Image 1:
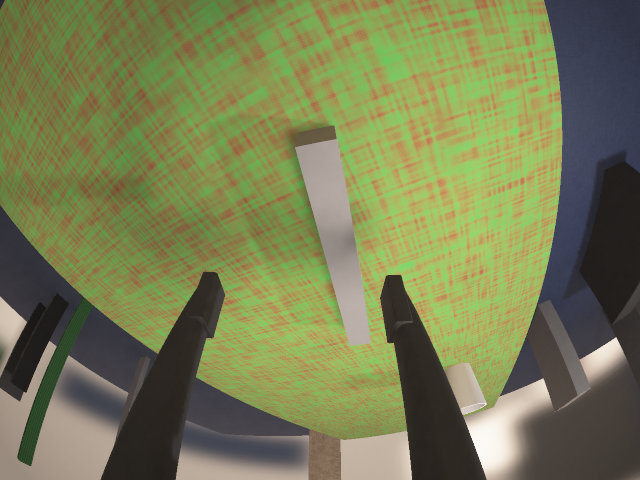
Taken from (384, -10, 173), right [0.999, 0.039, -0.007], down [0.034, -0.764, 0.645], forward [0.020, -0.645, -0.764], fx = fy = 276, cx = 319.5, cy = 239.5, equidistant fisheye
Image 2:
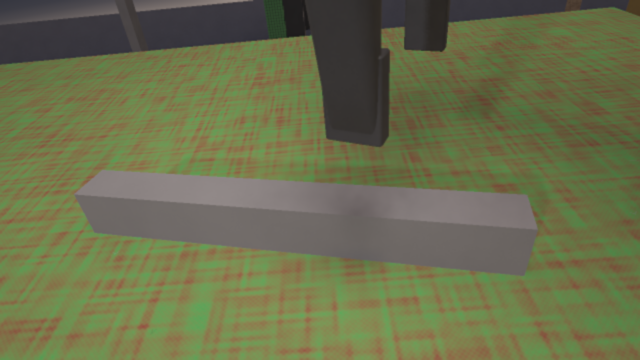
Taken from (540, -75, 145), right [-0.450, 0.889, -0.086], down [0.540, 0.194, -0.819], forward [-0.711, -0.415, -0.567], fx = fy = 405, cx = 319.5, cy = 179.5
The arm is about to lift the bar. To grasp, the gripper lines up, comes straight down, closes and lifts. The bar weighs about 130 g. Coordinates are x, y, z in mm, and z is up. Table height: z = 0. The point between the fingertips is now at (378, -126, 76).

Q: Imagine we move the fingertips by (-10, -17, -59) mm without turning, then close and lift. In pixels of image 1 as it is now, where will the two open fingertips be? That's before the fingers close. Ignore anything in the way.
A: (233, 239) and (352, 240)

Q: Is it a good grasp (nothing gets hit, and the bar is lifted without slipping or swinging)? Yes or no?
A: No

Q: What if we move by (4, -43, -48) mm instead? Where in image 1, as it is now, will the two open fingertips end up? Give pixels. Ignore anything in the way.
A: (253, 274) and (367, 275)

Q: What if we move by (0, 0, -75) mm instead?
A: (248, 209) and (366, 210)

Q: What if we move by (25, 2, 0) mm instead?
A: (265, 285) and (425, 285)

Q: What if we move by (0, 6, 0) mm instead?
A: (219, 277) and (384, 280)
